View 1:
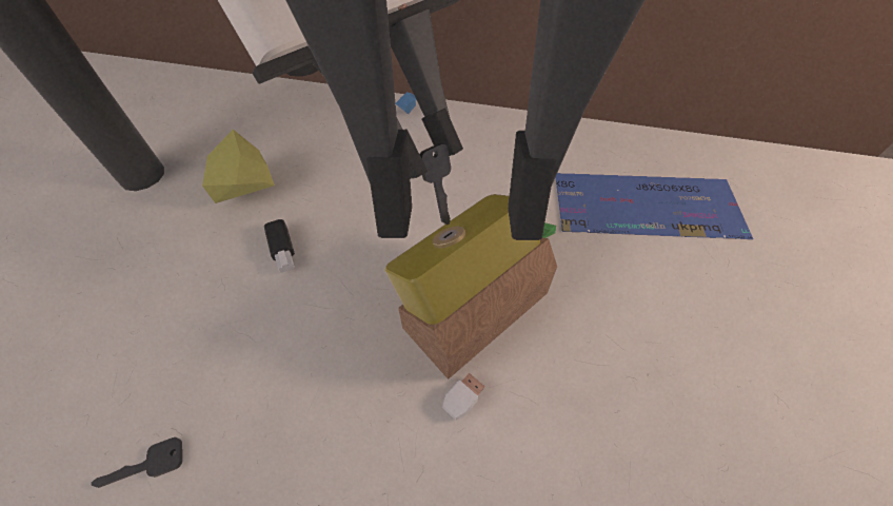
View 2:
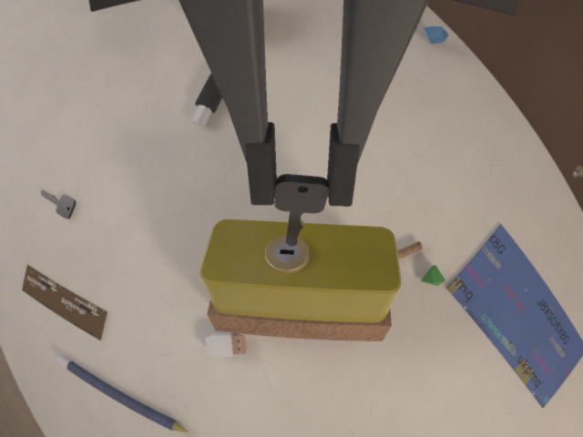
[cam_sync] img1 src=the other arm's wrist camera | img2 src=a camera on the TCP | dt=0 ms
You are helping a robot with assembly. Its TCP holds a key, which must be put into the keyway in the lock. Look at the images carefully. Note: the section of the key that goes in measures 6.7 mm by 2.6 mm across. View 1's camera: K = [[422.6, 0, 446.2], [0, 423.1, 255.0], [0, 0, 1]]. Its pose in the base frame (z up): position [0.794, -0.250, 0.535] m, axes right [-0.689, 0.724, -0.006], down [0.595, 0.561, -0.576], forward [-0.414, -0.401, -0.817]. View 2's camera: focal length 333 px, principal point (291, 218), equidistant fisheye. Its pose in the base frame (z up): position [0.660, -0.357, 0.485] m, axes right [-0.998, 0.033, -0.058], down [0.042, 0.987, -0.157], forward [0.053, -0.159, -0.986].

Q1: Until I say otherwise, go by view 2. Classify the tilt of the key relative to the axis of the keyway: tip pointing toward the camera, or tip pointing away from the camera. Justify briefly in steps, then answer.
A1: Tip at (292, 243)
50 mm back along its center line: (303, 181)
If it were straight, that would be at (290, 161)
The difference has a component of 17.4 px toward the camera
At about 1.71 px/mm, that's 17.4 / 1.71 = 10.2 mm
Its tail end leans asin(10.2 / 50) = 12° that way, so its tip points away from the camera
Final answer: away
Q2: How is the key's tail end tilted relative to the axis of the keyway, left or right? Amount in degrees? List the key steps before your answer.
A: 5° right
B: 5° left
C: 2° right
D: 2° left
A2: Tip at (292, 243)
50 mm back along its center line: (303, 181)
If it were straight, that would be at (290, 161)
The difference has a component of 12.3 px right
At about 2.71 px/mm, that's 12.3 / 2.71 = 4.5 mm
Its tail end leans asin(4.5 / 50) = 5° that way, so its tip points left
Final answer: A
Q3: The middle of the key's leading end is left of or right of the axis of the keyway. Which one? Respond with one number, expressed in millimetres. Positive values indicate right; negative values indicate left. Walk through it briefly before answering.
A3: Tip at (292, 243), keyway at (287, 252)
Gap along the axis ≈ 6.8 mm
Pushed straight in, it lands at (292, 252)
Its miss has a component of 5.3 px right
Scale that way ≈ 1.99 px/mm
Offset = 5.3 / 1.99 = 2.7 mm
Final answer: 2.7
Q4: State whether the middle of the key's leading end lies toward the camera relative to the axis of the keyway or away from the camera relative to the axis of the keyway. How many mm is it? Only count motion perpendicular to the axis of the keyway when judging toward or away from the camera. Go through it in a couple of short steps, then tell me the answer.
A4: View 2: tip at (292, 243), keyway at (287, 252)
View 1: tip at (447, 224), keyway at (448, 235)
Let g be the gap along the axis, d the offset away from view 2's camera, and s the offset to the right in view 2
s ≈ 2.7 mm
In view 2 it looks 3.9 mm out along the axis: 0.6 g + 0.8 d - 0.01 s = 3.9
In view 1 it looks 6.7 mm out along the axis: 0.92 g + 0.34 d + 0.22 s = 6.7
Solving: g = 6.7 mm, d = -0.1 mm
Final answer: 0.1 mm toward
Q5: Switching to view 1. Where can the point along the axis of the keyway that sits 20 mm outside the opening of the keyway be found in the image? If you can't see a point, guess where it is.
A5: (436, 208)
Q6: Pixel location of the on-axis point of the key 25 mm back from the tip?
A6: (440, 188)
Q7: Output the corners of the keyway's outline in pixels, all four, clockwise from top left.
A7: (442, 237), (450, 231), (453, 232), (445, 238)
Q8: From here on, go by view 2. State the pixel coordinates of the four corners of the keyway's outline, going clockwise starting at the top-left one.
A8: (280, 249), (294, 250), (293, 254), (279, 254)
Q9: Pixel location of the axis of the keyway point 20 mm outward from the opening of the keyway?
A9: (285, 225)
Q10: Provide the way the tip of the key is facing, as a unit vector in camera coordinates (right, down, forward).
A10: [-0.08, 0.51, 0.85]
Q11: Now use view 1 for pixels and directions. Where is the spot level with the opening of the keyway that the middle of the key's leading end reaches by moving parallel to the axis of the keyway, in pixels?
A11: (451, 232)
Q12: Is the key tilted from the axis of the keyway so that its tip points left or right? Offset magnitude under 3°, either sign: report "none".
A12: left
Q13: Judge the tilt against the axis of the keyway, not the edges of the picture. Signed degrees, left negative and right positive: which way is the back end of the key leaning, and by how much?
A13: +11°
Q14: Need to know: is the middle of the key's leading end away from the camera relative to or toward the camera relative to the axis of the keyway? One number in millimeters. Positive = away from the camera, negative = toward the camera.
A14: 1.3
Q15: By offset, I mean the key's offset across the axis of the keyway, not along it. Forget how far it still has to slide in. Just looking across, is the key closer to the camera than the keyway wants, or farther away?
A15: farther away
